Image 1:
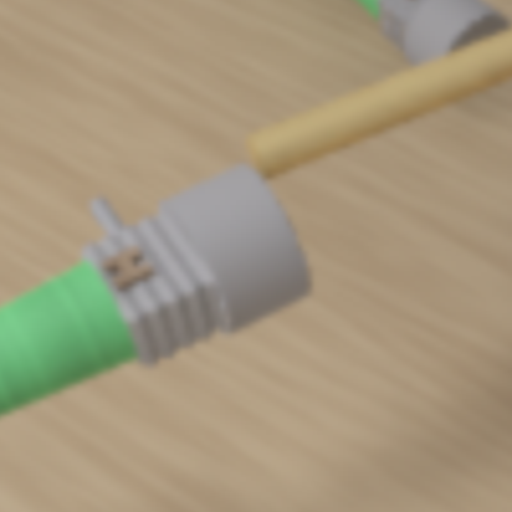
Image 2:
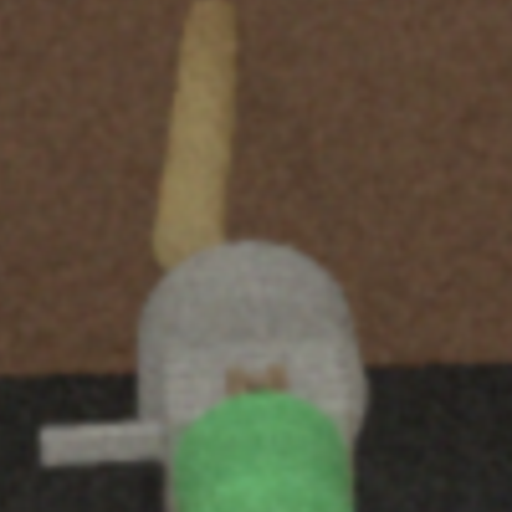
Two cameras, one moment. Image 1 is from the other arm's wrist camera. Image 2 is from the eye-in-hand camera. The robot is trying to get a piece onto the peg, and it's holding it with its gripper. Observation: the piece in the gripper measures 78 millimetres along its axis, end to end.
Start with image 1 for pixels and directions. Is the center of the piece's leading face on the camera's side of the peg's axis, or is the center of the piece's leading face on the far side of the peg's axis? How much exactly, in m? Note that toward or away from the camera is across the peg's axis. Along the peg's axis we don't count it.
far side, 0.0029 m

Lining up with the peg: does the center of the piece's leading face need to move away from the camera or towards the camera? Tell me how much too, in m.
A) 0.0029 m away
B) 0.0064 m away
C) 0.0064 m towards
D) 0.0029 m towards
D

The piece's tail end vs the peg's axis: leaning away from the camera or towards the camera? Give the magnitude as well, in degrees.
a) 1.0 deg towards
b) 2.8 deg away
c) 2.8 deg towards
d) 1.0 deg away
c

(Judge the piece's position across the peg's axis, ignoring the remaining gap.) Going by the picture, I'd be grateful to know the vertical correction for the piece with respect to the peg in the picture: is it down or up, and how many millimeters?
Up, 8.5 mm

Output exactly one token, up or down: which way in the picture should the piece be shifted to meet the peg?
up

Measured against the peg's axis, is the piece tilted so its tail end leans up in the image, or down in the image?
down
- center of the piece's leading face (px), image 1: (275, 230)
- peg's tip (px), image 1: (256, 158)
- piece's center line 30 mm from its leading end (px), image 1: (38, 345)
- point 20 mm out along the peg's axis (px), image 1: (92, 225)
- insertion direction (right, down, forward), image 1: [0.86, -0.40, 0.30]
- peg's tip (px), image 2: (189, 246)
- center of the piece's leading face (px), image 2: (245, 337)
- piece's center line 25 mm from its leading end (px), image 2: (264, 499)
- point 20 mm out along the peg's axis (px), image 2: (177, 363)
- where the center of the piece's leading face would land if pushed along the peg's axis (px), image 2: (246, 333)
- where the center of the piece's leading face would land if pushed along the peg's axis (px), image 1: (281, 227)

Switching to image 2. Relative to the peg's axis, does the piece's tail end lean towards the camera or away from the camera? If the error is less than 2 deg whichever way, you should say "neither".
neither

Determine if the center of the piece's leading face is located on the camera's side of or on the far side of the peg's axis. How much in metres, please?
far side, 0.0075 m

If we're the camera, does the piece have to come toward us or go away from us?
toward us
